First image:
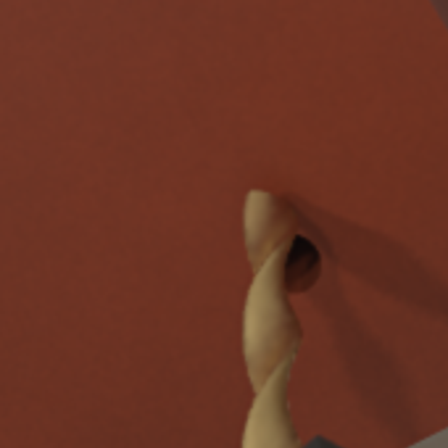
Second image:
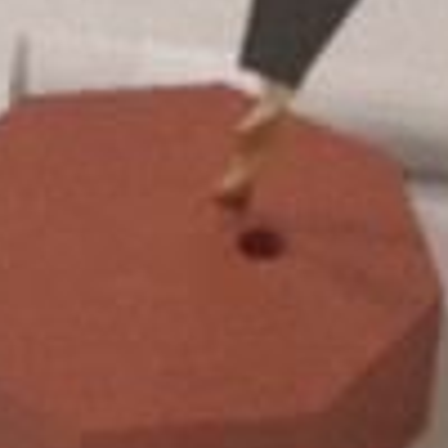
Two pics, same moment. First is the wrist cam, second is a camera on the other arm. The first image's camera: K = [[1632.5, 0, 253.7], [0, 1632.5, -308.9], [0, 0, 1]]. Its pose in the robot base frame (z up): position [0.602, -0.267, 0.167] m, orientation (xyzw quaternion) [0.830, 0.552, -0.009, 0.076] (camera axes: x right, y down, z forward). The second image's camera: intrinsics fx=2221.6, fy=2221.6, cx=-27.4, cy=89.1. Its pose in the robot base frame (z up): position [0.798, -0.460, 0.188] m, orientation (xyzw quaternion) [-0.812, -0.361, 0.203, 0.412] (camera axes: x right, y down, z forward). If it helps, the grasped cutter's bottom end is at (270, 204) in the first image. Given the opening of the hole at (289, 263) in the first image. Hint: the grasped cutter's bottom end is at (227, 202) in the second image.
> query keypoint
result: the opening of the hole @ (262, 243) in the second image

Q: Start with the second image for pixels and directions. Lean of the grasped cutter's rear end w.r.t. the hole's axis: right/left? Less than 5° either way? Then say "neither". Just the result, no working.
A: Right

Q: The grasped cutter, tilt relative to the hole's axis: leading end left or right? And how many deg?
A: 13° left

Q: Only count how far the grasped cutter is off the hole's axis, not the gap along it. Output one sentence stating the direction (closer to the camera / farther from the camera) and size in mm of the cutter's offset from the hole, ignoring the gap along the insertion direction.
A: The cutter is 5.2 mm farther from the camera.

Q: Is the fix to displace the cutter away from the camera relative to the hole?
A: No

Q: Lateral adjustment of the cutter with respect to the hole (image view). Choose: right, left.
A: Right

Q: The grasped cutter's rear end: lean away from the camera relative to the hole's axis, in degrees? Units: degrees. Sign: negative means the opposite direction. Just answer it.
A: -15

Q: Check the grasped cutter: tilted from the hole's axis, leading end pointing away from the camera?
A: Yes
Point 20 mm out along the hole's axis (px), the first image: (270, 376)
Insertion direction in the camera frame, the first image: [0.10, -0.12, 0.99]
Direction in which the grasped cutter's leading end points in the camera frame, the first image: [0.00, -0.43, 0.90]
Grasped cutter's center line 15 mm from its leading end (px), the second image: (260, 126)
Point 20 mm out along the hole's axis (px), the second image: (269, 106)
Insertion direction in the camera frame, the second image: [0.03, 0.82, 0.58]
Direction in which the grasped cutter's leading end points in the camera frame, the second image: [-0.16, 0.62, 0.77]
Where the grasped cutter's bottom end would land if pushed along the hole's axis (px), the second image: (227, 214)
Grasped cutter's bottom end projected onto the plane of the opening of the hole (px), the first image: (272, 196)
